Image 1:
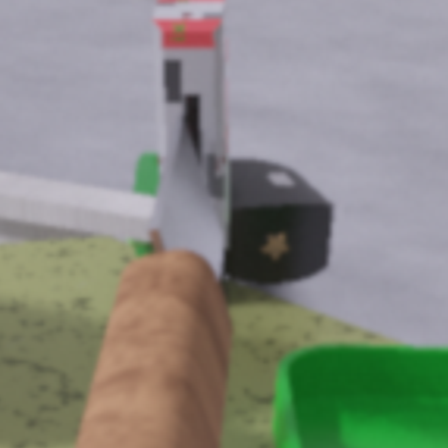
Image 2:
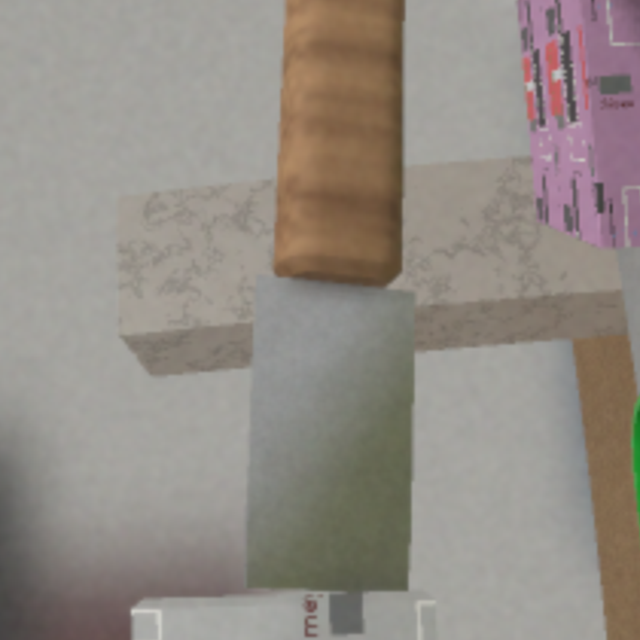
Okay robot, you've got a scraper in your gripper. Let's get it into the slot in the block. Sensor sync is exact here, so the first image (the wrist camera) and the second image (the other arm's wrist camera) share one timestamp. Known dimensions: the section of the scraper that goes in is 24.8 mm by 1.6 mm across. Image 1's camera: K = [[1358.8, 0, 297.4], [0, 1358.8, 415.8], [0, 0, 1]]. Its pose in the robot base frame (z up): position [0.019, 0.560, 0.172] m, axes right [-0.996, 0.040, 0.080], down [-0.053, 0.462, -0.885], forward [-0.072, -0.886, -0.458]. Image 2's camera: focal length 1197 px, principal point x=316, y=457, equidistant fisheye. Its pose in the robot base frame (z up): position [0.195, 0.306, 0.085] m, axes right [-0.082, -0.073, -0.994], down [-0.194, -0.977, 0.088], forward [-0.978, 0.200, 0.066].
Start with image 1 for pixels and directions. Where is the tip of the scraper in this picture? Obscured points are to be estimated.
x=201, y=177
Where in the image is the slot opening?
x=193, y=165
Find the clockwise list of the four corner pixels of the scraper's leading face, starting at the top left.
x=178, y=114, x=182, y=113, x=222, y=236, x=218, y=237
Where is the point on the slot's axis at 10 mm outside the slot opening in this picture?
x=191, y=184
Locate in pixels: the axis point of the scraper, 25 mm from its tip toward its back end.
x=189, y=238
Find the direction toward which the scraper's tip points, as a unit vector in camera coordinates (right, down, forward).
[0.02, -0.55, 0.83]
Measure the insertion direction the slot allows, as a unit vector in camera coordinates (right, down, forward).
[-0.03, -0.50, 0.87]
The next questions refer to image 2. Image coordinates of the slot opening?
x=313, y=596
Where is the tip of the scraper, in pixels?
x=327, y=591
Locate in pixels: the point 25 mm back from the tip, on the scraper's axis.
x=332, y=422
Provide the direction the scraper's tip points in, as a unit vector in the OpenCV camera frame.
[-0.03, 0.99, -0.15]
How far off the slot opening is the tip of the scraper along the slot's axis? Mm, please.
0.8 mm
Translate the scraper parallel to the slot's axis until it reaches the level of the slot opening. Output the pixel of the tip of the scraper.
x=327, y=596
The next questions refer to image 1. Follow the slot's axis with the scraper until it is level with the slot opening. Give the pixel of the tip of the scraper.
x=201, y=175
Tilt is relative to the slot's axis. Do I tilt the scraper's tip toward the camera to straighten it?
No.
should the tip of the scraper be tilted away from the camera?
yes
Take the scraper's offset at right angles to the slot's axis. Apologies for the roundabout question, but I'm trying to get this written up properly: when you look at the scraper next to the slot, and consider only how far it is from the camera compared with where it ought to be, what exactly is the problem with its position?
It's too far from the camera
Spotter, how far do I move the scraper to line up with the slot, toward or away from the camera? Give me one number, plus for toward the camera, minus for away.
+1.8 mm
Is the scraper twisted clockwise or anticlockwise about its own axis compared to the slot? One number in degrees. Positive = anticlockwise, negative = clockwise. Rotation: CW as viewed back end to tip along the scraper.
15
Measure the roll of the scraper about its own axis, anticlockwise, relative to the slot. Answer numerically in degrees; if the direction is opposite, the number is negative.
15
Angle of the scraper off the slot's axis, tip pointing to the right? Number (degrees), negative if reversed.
2
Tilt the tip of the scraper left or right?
Left
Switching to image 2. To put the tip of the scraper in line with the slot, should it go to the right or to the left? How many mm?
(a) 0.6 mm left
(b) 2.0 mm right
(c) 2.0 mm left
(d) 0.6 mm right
c
